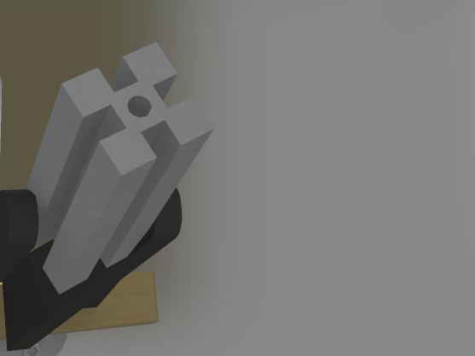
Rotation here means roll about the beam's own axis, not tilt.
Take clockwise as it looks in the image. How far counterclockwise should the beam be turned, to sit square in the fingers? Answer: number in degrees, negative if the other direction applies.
-24

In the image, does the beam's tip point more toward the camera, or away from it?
Toward
